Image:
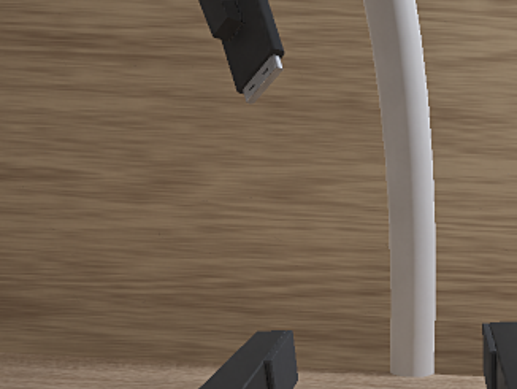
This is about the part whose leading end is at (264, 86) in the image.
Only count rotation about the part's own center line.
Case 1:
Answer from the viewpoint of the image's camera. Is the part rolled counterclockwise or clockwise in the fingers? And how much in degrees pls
Counterclockwise, 4.6 degrees
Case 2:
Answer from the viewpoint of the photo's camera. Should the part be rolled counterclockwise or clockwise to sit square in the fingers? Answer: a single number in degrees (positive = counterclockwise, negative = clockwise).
-4.6
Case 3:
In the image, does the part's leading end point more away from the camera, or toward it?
Toward
